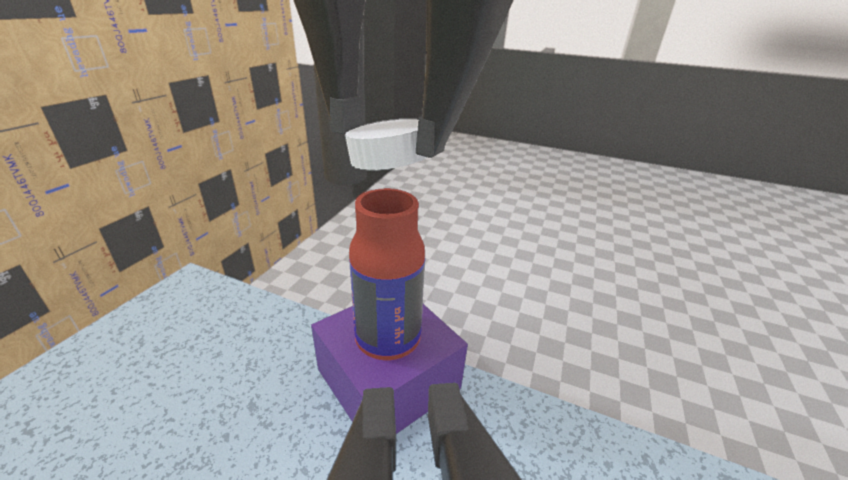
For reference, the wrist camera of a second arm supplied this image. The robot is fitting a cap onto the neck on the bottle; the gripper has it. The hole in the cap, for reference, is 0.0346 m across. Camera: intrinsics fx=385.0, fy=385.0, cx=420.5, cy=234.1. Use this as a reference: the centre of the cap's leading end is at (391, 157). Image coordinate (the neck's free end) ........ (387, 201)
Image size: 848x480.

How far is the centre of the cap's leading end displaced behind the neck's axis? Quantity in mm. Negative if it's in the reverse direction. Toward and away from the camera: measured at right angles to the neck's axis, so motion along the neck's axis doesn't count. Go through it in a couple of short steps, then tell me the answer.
Bottom at (391, 157), neck at (387, 201)
Gap along the axis ≈ 23.8 mm
Pushed straight on, it lands at (391, 201)
Its miss has a component of 0.0 px away from the viewer
Scale that way ≈ 0.91 px/mm
Offset = 0.0 / 0.91 = 0.0 mm
Answer: 0.0

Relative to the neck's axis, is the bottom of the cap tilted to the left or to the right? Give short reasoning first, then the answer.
Bottom at (391, 157)
10 mm back along its center line: (388, 136)
If it were straight, that would be at (391, 136)
The difference has a component of 3.2 px to the left
At about 2.16 px/mm, that's 3.2 / 2.16 = 1.5 mm
Its top leans asin(1.5 / 10) = 9° that way, so its bottom points to the right
Answer: Right

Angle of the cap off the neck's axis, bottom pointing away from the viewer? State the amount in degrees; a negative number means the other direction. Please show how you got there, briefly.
If it were straight, the cap would be seen about 69° from end-on
It's seen about 76° from end-on
Its top leans 76 - 69 = 7° away from the viewer, so its bottom points toward the viewer
Answer: -7

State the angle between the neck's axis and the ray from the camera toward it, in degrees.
63

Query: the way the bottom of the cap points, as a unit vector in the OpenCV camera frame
[0.12, 0.89, 0.44]
